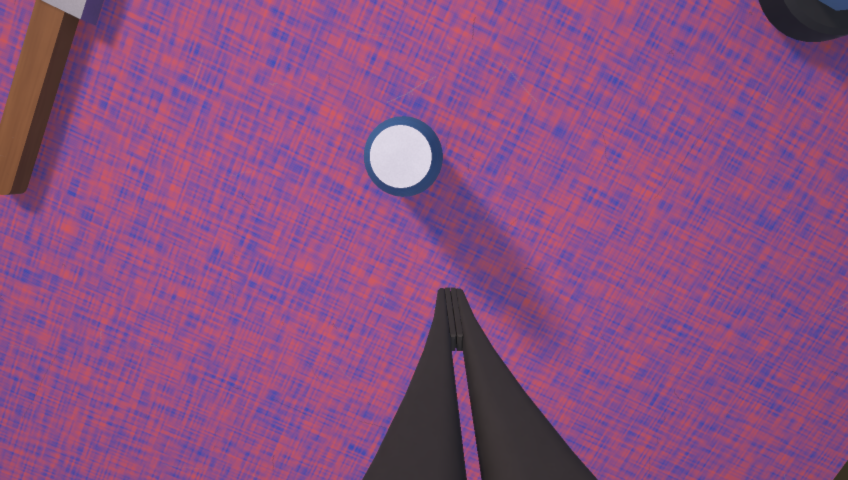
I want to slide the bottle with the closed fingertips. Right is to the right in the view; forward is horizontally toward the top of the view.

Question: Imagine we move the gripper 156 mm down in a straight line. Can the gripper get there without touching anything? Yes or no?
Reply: Yes
